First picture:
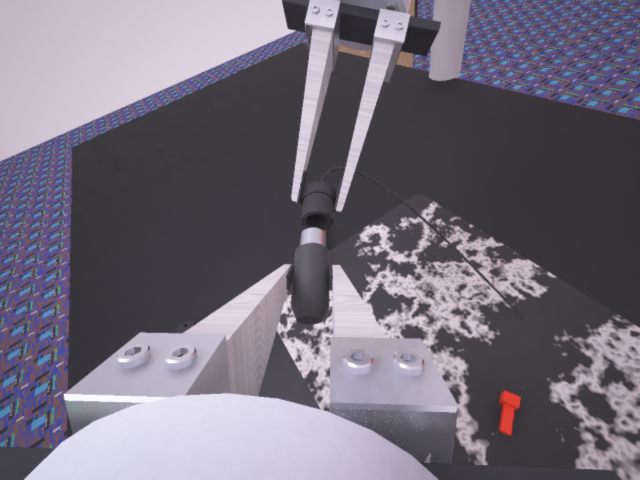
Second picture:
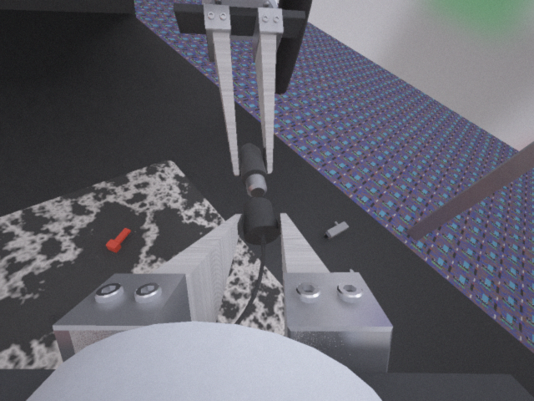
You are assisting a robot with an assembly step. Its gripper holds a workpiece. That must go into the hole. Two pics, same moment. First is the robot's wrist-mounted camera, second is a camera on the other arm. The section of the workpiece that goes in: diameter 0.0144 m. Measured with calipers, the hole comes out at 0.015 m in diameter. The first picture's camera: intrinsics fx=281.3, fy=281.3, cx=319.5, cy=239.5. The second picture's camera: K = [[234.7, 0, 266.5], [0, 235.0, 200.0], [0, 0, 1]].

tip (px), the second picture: [257, 192]
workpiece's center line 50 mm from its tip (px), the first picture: [309, 316]
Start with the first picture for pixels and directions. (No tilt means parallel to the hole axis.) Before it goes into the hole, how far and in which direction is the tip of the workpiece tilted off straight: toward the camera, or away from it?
2° toward the camera
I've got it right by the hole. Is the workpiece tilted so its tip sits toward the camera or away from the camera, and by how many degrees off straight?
Tip toward the camera, 2°
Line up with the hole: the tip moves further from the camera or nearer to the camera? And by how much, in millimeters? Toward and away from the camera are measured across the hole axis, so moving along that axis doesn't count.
further, 2.6 mm
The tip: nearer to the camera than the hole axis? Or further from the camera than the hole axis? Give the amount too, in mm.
nearer, 2.6 mm
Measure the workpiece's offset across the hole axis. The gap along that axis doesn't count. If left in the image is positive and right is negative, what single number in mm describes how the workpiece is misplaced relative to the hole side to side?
+1.7 mm
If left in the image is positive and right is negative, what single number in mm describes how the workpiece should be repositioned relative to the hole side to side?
-1.7 mm
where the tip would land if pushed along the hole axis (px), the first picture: [314, 218]
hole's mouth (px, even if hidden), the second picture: [257, 206]
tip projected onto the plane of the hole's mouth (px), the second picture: [259, 203]
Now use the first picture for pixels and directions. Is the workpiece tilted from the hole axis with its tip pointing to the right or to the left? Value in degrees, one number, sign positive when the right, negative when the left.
-1
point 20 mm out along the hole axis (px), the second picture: [253, 185]
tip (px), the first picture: [313, 232]
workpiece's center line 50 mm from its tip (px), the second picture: [248, 150]
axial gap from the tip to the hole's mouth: 10.3 mm
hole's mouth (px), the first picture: [317, 221]
